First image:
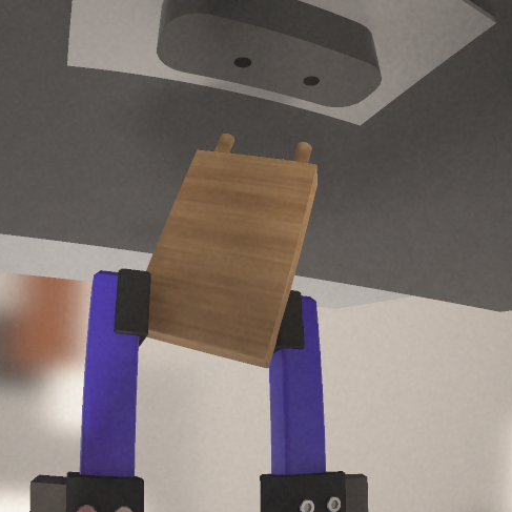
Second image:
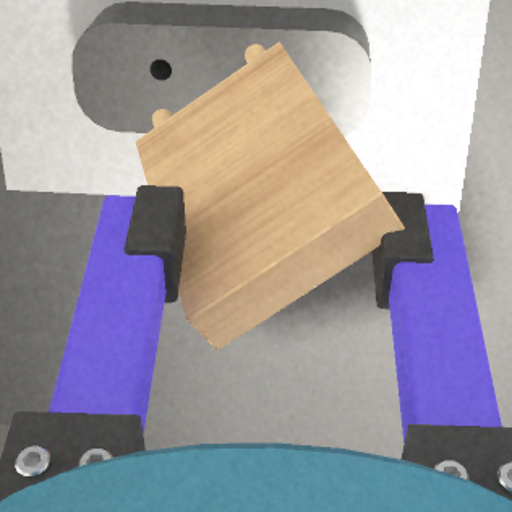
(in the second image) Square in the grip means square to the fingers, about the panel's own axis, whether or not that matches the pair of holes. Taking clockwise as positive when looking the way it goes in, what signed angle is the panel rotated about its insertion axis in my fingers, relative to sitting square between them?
-32°
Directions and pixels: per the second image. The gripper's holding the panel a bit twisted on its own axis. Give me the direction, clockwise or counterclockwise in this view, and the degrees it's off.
Counterclockwise, 32°
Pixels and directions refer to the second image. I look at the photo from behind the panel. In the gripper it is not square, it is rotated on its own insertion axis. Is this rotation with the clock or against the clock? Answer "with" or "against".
against
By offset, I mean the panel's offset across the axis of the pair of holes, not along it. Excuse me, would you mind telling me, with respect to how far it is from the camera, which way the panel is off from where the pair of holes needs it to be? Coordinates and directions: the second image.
Too near the camera
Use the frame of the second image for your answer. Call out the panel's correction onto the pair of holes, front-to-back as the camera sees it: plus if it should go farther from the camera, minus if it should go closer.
+7.1 mm
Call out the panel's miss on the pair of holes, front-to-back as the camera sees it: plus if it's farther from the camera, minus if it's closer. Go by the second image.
-7.1 mm
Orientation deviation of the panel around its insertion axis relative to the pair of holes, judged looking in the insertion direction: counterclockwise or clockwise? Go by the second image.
counterclockwise
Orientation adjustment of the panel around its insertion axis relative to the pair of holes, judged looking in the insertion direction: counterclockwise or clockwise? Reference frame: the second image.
clockwise
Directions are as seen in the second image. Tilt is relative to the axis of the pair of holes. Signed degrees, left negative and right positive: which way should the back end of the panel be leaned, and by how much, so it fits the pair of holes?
-20°
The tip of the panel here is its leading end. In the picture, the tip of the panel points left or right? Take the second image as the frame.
left
